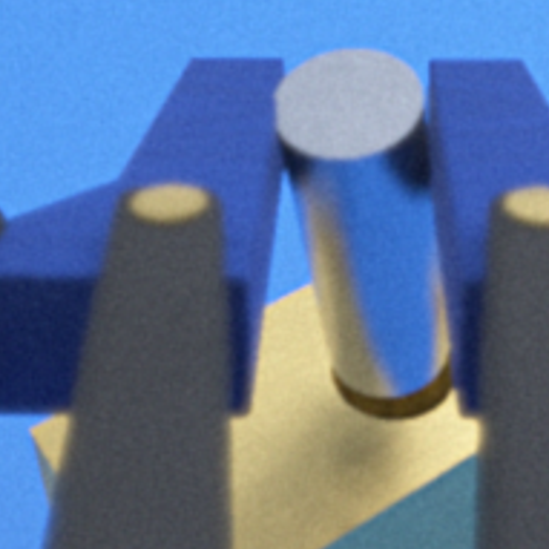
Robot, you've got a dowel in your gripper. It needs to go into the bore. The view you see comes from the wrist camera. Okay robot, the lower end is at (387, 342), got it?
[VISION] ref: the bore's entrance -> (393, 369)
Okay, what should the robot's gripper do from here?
Swing the dowel's tail end 6° right and 8° farther from the camera, pivoting on its lower end. Shift the dowel 0.7 mm right and 4.8 mm farther from the camera. Then guide it straight in.
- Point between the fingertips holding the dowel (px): (356, 109)
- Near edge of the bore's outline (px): (392, 421)
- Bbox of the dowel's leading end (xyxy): [327, 291, 449, 396]
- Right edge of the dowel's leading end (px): (449, 341)
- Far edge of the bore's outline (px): (395, 320)
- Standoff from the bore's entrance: 9.8 mm
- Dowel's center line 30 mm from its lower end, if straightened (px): (395, 110)
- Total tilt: 10°
